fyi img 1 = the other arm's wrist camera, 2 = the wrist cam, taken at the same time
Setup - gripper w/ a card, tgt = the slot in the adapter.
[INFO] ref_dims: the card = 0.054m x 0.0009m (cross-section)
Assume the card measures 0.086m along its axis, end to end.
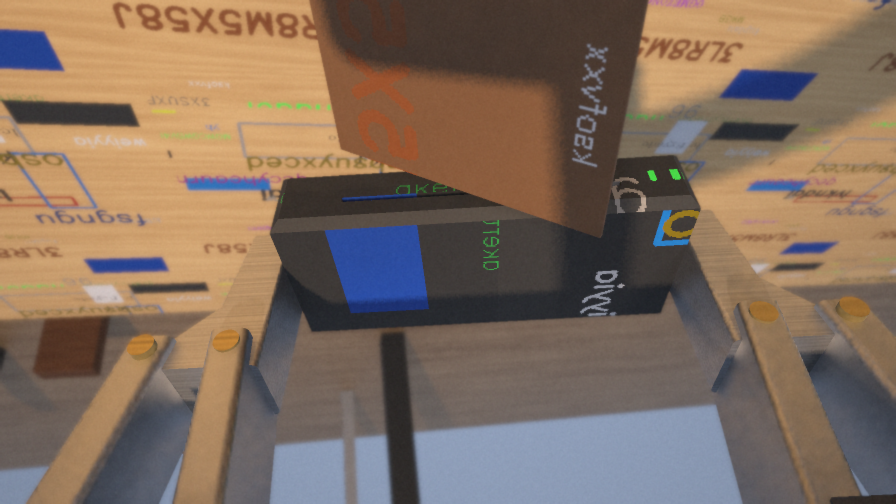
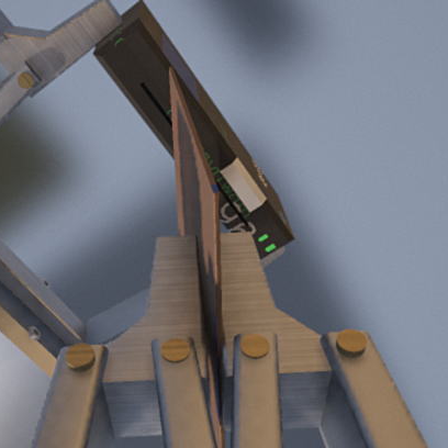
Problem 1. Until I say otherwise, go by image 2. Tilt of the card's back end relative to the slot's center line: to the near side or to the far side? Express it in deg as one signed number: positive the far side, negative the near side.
-1.2
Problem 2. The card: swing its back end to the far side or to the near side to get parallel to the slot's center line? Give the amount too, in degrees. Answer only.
far side, 1.2°
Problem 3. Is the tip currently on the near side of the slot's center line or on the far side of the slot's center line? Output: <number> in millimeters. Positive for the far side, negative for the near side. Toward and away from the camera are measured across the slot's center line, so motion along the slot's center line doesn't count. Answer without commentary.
-1
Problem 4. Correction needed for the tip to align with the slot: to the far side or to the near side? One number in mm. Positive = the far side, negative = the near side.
+1
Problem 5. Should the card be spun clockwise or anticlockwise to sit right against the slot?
anticlockwise
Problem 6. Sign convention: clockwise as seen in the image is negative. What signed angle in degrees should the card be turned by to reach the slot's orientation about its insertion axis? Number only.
32.6
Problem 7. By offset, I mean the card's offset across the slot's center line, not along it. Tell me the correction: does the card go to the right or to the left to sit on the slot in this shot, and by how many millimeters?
To the right, 6 millimeters
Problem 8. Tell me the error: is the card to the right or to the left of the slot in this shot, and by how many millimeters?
To the left, 6 millimeters
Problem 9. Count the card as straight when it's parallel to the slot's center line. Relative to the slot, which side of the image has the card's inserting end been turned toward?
Left
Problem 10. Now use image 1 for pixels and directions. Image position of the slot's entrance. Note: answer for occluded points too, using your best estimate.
(480, 191)
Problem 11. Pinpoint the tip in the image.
(458, 188)
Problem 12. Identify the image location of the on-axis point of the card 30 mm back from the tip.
(451, 24)
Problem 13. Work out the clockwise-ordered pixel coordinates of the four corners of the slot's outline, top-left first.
(347, 197), (614, 181), (615, 185), (346, 201)
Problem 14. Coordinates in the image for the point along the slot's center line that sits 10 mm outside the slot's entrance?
(479, 150)
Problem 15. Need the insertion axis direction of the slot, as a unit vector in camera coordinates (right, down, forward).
[0.06, 0.66, 0.75]
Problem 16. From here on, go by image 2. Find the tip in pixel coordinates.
(176, 164)
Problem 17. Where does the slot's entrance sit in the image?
(198, 159)
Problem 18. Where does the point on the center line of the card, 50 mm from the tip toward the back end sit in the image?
(195, 245)
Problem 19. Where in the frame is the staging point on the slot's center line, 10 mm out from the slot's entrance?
(199, 172)
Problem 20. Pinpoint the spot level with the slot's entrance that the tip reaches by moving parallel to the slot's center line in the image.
(175, 157)
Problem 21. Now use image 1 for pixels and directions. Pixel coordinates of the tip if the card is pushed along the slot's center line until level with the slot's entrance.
(459, 210)
